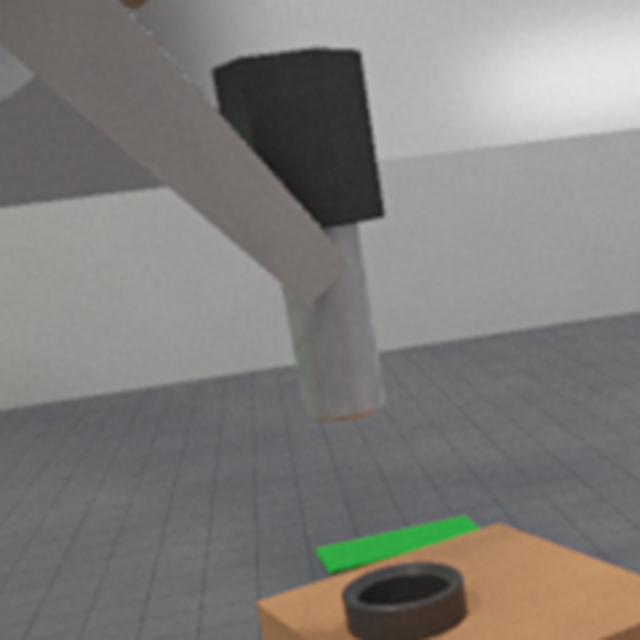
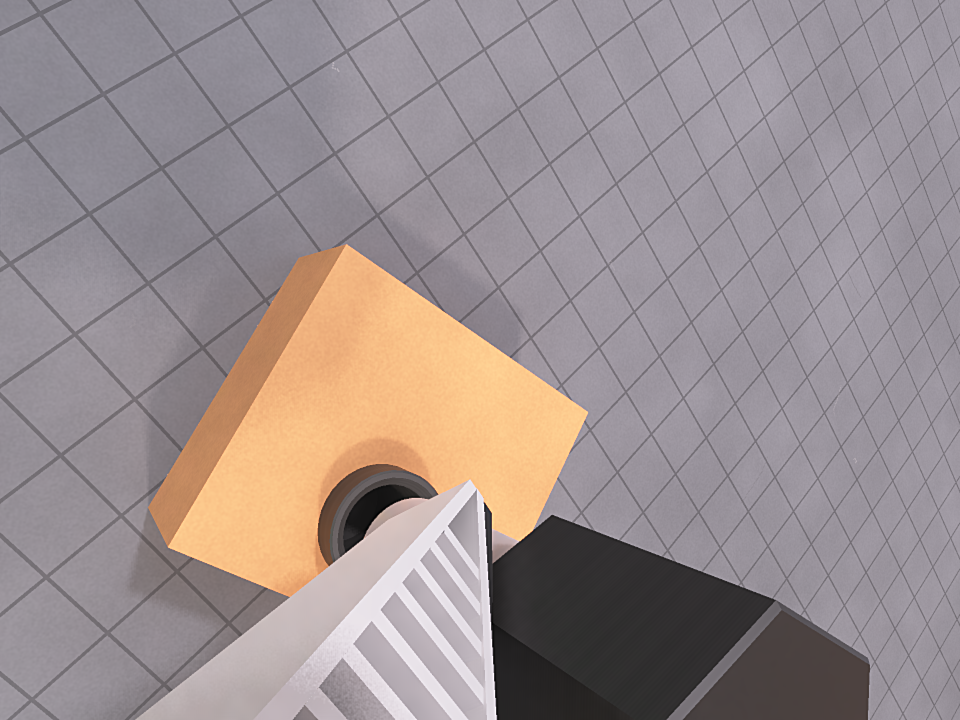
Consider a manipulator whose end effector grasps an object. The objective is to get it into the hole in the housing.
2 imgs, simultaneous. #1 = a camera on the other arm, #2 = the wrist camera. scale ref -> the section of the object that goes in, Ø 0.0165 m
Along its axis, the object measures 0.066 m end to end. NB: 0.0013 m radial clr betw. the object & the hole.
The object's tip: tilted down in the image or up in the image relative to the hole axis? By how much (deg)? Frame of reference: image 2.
0°

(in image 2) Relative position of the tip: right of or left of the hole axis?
left

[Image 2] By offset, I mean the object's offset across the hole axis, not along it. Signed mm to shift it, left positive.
-12 mm

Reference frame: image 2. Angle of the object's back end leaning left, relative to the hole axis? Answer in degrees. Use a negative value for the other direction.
0

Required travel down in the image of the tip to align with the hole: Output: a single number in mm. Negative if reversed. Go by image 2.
8

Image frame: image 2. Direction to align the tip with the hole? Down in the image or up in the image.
down
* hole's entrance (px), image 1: (402, 583)
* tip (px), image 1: (346, 413)
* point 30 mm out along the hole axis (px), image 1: (379, 441)
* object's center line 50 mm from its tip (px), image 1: (301, 150)
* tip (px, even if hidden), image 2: (407, 550)
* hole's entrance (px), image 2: (391, 533)
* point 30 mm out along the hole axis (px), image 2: (463, 578)
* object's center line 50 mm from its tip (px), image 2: (632, 693)
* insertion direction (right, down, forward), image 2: [-0.50, -0.04, 0.86]
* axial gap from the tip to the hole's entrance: 34 mm
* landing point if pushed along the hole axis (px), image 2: (334, 503)
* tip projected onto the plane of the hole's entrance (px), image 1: (372, 567)

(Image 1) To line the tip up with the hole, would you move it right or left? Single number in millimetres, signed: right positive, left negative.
6

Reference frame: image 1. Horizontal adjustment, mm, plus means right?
6 mm
